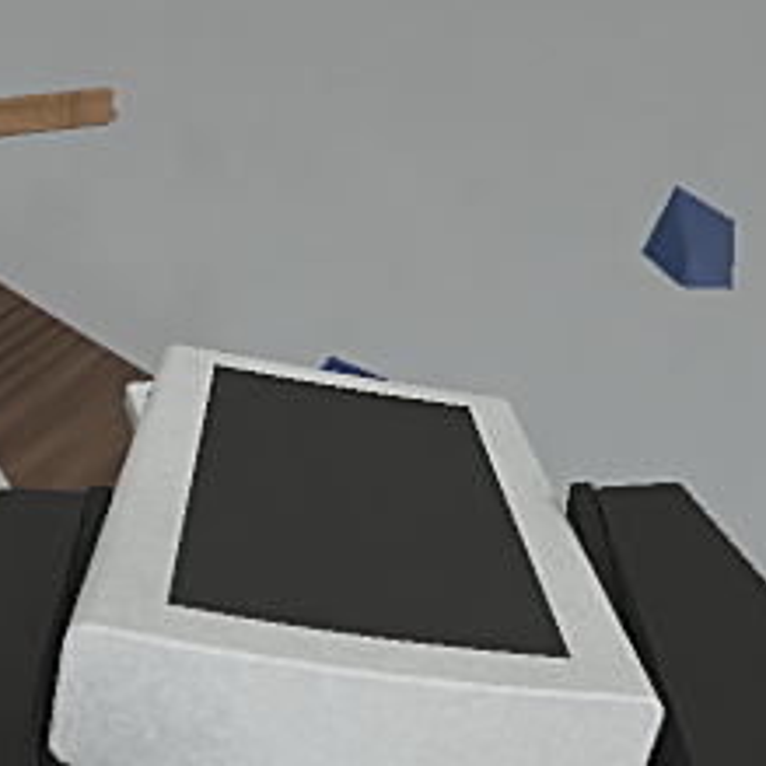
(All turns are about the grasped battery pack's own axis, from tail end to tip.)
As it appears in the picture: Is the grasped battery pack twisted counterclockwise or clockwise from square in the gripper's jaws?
clockwise

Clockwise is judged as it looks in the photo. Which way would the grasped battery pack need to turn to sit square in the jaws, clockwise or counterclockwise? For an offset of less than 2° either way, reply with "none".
counterclockwise
